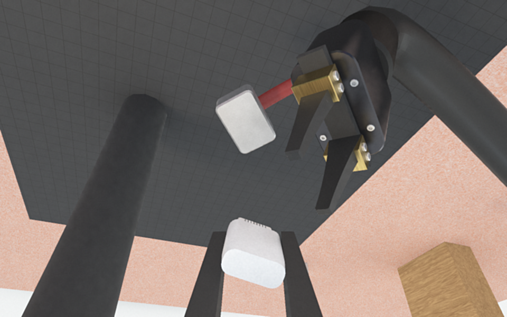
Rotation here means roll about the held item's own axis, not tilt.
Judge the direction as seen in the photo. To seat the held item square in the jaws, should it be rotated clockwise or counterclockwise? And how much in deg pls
counterclockwise, 19.5°
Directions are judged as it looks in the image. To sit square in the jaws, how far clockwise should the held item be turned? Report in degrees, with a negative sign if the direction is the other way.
-19.5
